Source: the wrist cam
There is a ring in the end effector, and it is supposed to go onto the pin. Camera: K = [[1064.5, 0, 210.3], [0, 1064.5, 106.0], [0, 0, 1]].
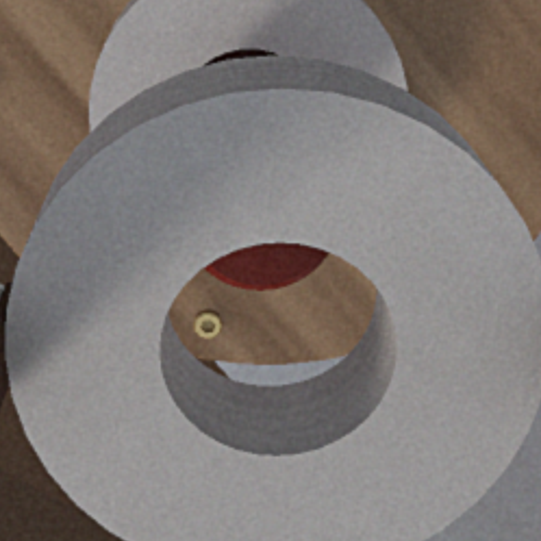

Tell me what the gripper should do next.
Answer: It's lined up and straight, so slide it straight on.
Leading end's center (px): (270, 291)
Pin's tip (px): (261, 223)
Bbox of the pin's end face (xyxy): [193, 158, 329, 285]
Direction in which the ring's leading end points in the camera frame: [0.00, -0.28, 0.96]
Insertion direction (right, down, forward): [0.00, -0.28, 0.96]
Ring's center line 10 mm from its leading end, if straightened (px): (276, 338)
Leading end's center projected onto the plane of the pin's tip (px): (263, 230)
